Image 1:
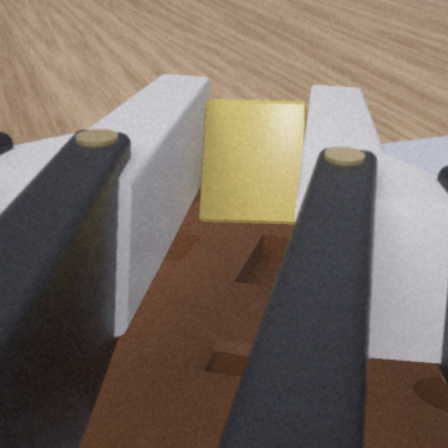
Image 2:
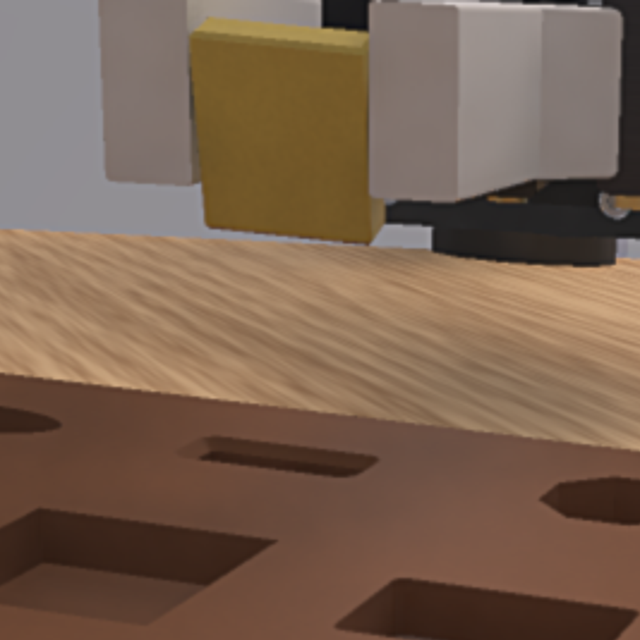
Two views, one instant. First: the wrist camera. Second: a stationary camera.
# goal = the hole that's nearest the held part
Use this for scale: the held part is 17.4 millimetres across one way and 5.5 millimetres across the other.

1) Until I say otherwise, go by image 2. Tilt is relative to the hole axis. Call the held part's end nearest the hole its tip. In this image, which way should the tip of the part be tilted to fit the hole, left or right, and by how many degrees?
Left, 1.9 degrees
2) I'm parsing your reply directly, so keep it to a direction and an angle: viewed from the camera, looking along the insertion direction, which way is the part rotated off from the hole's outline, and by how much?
counterclockwise 8.3°
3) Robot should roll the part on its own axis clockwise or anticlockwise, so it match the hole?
clockwise
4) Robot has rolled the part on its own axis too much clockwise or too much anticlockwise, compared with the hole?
anticlockwise
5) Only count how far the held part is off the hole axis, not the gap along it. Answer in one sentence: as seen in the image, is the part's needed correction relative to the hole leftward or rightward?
Its needed correction is leftward.
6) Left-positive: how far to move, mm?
2.5 mm
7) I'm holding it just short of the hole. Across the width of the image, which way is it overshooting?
To the right.
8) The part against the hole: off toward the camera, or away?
toward the camera
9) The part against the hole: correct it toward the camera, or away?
away
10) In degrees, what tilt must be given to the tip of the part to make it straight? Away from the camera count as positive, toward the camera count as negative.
-12.8°
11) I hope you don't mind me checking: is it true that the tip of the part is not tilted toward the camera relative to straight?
Yes
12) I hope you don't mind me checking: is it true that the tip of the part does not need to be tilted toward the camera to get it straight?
No
